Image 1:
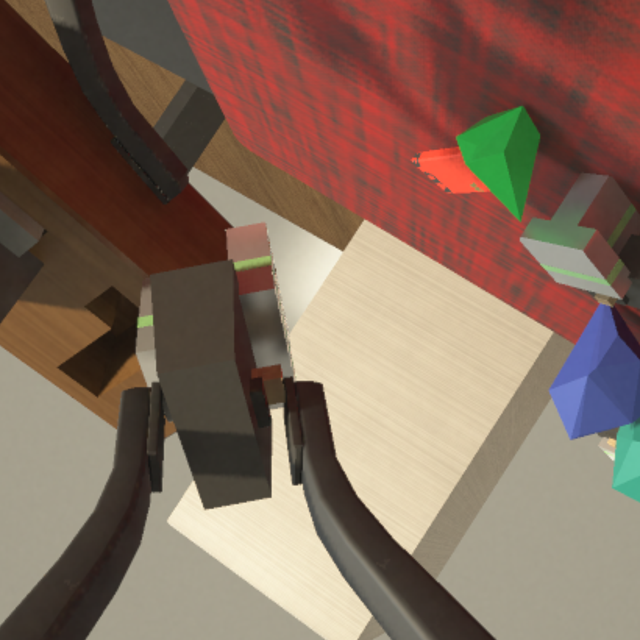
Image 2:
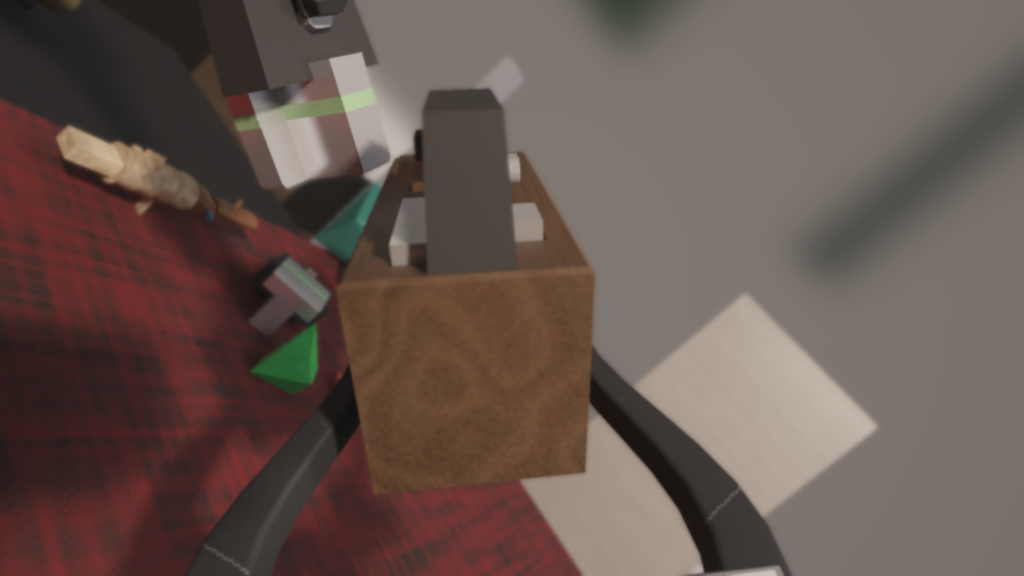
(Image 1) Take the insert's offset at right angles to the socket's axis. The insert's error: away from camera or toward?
Toward the camera.

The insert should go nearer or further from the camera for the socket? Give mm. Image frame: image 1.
Further, 24.1 mm.

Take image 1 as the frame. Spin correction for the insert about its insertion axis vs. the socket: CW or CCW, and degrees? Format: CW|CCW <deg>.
CCW 30.5

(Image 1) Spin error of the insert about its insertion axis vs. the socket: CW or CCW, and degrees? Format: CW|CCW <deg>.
CW 30.5

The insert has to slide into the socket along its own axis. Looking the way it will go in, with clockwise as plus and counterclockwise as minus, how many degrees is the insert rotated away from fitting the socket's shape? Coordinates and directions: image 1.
+30.5°

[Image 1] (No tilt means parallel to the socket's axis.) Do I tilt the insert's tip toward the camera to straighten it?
Yes.

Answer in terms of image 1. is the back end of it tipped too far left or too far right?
right

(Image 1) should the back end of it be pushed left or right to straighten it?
left

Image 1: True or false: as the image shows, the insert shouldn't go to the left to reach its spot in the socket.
False

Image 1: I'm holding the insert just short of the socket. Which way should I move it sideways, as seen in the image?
Left.
